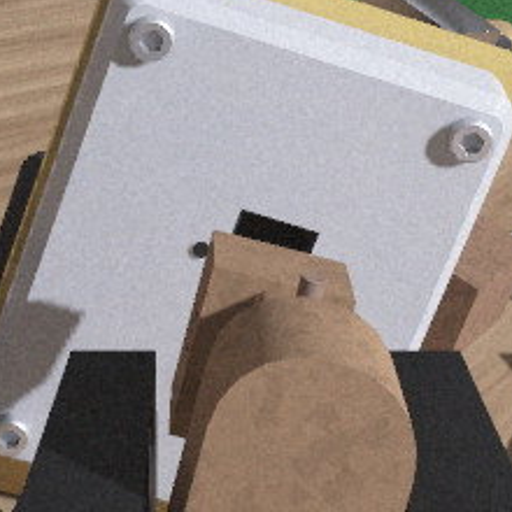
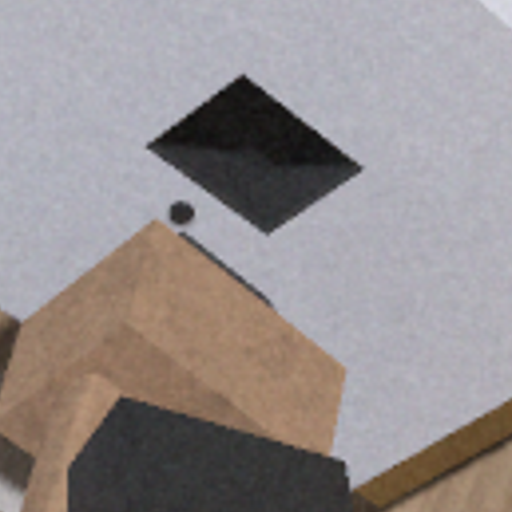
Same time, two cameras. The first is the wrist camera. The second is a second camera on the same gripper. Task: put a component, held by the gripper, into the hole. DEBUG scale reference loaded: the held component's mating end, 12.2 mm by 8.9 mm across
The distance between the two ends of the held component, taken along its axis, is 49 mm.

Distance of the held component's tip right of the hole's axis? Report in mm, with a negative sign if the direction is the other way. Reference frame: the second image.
-4.3
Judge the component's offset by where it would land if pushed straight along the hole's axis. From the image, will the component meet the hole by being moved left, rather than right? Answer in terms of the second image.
No
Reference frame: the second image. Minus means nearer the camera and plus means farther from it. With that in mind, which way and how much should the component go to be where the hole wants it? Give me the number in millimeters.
+0.8 mm
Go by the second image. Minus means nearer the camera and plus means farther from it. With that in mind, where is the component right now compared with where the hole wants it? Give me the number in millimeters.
-0.8 mm
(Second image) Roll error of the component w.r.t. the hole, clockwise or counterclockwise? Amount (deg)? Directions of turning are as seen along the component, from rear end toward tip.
Counterclockwise, 4°
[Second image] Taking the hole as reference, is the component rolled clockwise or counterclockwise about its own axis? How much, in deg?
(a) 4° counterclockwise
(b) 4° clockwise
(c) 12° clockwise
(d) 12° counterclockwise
a
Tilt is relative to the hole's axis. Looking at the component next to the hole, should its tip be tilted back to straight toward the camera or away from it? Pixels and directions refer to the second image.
Its tip should be tilted back toward the camera.
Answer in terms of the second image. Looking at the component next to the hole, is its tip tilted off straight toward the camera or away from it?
Its tip is tilted off away from the camera.
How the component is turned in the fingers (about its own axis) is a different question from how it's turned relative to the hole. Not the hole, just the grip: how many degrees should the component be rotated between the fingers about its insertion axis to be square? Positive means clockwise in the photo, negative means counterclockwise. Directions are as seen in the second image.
-15°
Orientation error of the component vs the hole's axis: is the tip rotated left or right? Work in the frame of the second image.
Right
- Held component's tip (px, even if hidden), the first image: (256, 301)
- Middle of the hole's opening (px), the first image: (262, 267)
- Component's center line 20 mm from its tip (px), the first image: (263, 384)
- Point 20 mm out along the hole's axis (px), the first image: (270, 370)
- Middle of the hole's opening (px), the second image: (255, 157)
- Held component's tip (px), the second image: (198, 285)
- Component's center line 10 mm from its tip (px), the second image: (173, 382)
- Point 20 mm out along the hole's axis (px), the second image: (259, 359)
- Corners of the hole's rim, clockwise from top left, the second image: (153, 146), (242, 80), (356, 169), (267, 230)
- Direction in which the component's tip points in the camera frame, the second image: [0.19, -0.78, 0.60]
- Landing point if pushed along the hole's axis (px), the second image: (198, 151)
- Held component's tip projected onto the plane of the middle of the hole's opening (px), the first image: (251, 237)
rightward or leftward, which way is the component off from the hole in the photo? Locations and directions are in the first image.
leftward
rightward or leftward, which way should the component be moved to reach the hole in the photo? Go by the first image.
rightward
